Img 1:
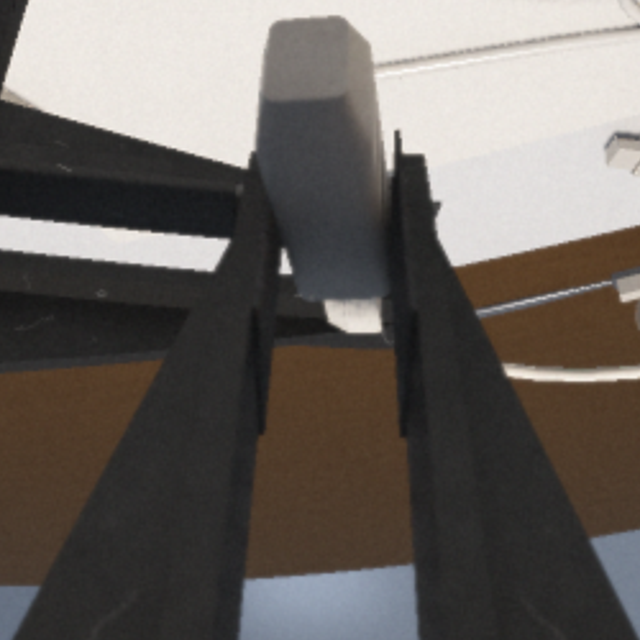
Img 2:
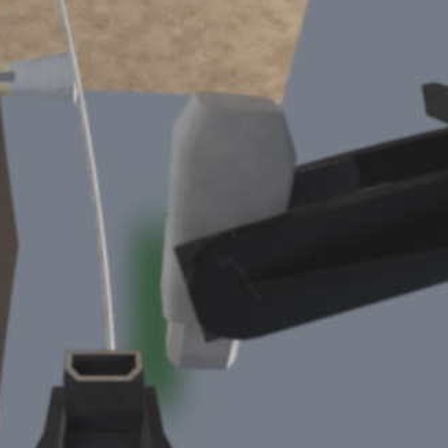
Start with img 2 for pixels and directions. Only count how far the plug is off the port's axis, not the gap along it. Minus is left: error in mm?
19.3 mm
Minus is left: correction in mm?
-19.3 mm
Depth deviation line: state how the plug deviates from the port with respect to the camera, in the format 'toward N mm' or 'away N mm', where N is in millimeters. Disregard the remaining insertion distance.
toward 3.8 mm
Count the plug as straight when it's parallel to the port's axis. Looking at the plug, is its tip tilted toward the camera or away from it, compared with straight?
away
